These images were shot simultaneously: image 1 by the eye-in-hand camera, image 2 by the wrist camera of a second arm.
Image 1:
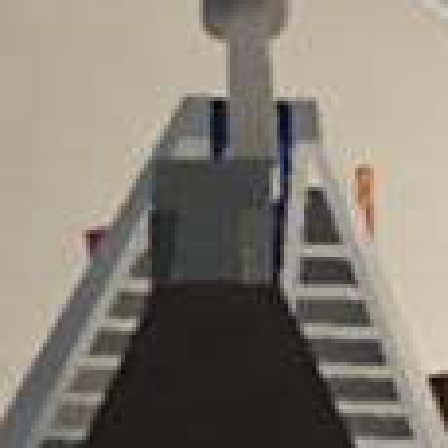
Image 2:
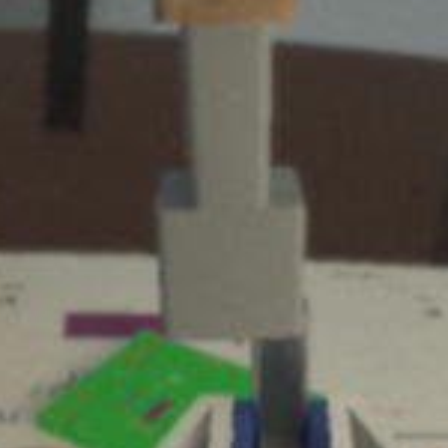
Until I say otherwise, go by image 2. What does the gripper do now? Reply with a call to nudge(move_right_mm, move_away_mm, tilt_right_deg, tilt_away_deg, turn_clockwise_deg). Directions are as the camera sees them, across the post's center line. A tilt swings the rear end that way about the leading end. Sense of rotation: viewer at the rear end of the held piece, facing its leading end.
nudge(4.8, 3.2, 0, -4, 0)
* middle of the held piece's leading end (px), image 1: (211, 209)
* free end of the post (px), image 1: (254, 183)
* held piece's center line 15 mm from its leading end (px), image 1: (211, 275)
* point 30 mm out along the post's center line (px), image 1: (261, 344)
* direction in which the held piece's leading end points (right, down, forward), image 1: [0.00, -0.38, 0.93]
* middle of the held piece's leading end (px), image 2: (231, 311)
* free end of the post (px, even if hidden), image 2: (279, 301)
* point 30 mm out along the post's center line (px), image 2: (279, 5)
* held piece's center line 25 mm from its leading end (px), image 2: (226, 57)
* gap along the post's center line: 0.6 mm
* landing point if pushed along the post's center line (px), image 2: (232, 316)
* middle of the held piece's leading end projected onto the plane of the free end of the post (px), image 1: (211, 206)
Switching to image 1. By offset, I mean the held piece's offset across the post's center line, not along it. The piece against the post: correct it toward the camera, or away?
toward the camera
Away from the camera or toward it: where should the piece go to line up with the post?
Toward it
